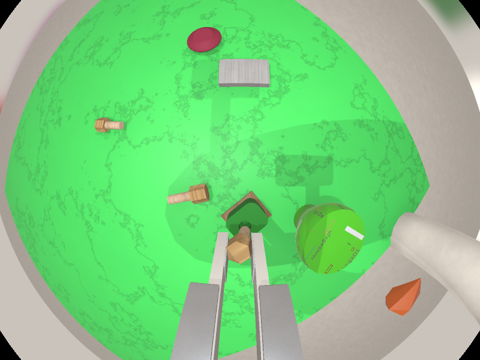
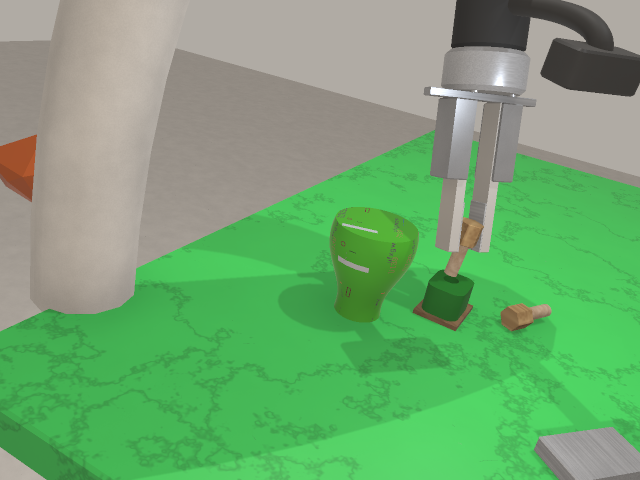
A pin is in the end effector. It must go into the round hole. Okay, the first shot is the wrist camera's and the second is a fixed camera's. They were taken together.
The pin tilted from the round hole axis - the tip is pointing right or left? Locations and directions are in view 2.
left
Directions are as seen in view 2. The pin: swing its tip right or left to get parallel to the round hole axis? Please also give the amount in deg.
right, 6°
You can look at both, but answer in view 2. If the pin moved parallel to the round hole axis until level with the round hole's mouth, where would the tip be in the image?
(449,277)
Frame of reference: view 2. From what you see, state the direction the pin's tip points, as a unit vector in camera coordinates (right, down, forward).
[-0.29, 0.89, 0.36]
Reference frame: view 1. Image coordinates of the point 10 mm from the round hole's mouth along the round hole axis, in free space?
(245,230)
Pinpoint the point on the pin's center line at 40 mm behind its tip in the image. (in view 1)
(239,249)
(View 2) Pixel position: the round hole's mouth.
(451,279)
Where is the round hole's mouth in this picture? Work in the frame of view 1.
(244,226)
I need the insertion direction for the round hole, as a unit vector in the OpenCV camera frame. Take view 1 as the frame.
[0.01, -0.09, 1.00]
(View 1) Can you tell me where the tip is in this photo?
(244,231)
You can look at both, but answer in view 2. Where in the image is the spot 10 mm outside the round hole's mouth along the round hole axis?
(454,268)
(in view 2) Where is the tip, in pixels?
(450,273)
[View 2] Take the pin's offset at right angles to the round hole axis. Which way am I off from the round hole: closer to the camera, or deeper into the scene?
Deeper into the scene.
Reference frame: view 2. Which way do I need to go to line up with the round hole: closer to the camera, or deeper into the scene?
Closer to the camera.
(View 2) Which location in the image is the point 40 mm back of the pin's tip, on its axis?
(469,229)
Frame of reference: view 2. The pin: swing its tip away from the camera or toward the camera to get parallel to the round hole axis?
away
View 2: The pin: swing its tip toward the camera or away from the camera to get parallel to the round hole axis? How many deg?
away, 5°
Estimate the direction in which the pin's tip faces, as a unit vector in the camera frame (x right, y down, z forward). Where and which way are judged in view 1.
[0.14, -0.09, 0.99]
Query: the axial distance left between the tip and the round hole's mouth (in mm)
3.7 mm
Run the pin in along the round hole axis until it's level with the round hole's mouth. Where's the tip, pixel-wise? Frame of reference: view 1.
(244,229)
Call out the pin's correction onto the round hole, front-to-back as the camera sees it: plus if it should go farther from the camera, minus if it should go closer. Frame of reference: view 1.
-3.4 mm
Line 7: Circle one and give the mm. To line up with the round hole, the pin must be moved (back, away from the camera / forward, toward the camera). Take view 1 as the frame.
Forward, toward the camera, 3.4 mm
